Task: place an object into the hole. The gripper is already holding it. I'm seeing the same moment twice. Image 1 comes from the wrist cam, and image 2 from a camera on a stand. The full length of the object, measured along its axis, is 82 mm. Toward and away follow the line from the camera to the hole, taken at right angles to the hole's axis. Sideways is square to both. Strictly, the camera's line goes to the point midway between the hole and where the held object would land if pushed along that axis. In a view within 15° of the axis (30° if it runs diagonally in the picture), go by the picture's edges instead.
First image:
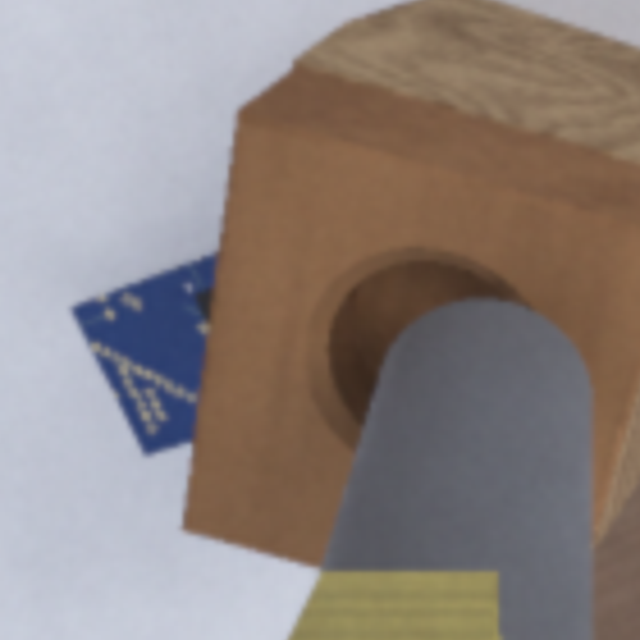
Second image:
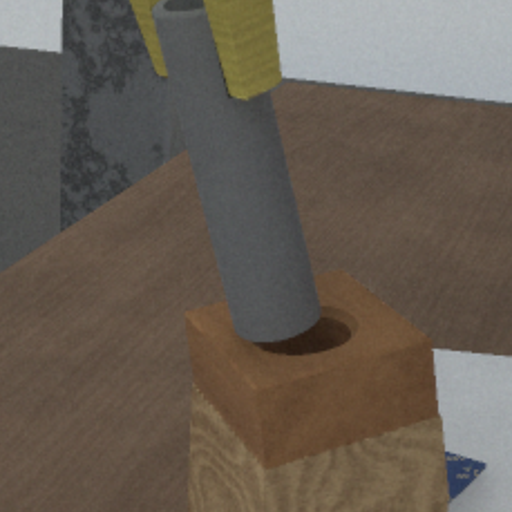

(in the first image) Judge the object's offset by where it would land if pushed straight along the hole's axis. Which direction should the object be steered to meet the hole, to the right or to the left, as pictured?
It should be steered to the left.

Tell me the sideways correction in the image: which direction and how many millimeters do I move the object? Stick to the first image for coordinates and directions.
Left, 6.5 mm

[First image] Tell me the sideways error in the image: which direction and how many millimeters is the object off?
Right, 6.5 mm

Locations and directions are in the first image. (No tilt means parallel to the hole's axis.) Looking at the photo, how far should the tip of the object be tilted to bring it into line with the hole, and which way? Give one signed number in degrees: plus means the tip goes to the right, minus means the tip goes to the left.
6°

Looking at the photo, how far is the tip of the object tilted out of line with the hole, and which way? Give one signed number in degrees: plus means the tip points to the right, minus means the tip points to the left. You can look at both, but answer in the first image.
-6°

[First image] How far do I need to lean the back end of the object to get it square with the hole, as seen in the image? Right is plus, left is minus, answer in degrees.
-6°
